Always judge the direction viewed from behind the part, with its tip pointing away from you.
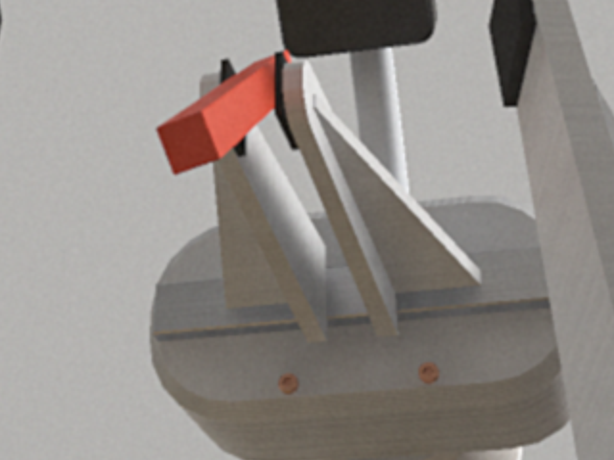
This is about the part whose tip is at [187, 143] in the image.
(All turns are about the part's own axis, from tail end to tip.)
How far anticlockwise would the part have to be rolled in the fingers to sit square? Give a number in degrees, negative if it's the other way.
12
